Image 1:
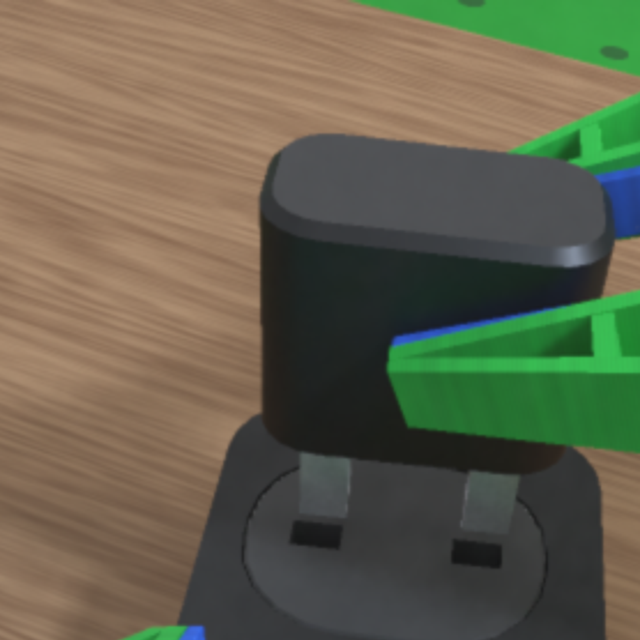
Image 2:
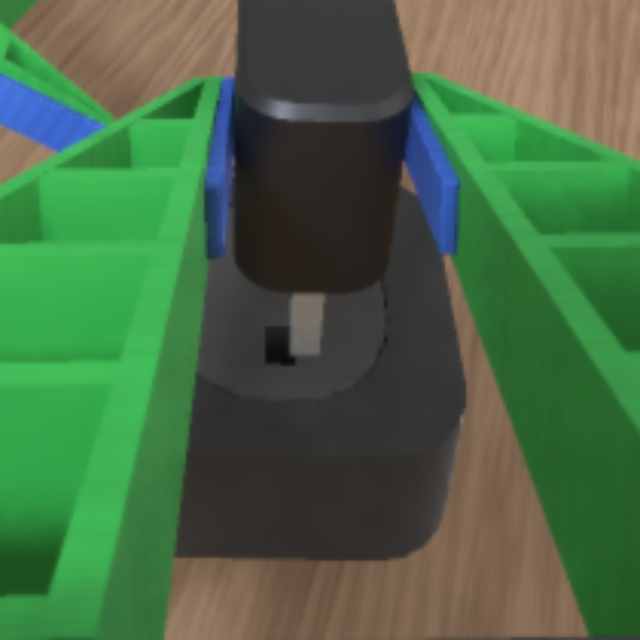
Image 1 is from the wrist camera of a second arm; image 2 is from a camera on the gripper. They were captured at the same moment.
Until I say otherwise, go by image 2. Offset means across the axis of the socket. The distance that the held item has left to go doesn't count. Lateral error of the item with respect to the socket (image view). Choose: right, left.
Right

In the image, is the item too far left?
No

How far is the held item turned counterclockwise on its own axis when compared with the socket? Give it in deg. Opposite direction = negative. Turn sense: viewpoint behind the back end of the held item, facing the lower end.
2

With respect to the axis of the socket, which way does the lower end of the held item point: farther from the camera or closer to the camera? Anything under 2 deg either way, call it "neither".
neither
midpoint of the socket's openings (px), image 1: [396, 544]
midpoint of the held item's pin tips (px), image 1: [404, 516]
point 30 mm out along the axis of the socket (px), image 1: [414, 372]
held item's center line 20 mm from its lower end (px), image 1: [417, 402]
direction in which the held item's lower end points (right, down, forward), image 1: [-0.09, 0.69, 0.72]
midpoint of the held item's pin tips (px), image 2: [301, 281]
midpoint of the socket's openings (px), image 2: [281, 287]
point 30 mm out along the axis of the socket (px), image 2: [283, 144]
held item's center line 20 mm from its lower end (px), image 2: [308, 188]
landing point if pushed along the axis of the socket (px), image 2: [301, 291]
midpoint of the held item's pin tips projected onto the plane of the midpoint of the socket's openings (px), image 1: [403, 527]

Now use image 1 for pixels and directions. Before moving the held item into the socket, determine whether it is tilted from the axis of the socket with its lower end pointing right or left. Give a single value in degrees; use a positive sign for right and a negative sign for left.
0
